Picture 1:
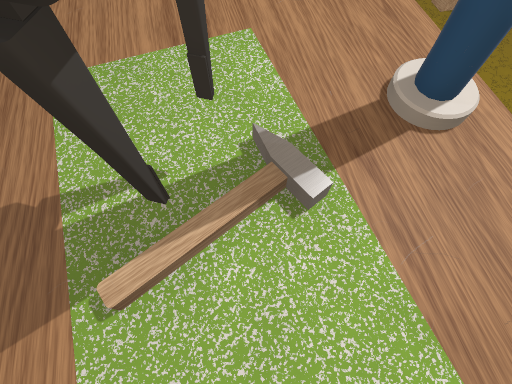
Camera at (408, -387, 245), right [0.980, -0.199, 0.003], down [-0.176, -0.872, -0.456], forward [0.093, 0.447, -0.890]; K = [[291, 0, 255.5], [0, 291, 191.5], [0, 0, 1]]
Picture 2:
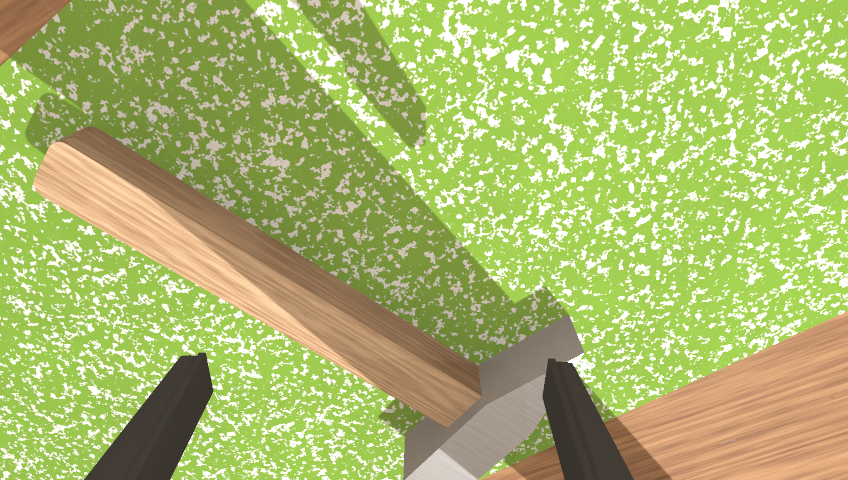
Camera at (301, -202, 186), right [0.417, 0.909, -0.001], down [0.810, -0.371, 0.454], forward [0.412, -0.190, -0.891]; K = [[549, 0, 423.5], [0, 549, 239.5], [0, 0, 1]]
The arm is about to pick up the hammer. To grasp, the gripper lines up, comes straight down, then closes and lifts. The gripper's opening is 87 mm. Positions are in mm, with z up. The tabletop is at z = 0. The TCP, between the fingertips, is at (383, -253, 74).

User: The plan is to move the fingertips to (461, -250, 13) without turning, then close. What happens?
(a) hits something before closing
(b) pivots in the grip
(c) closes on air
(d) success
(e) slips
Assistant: d
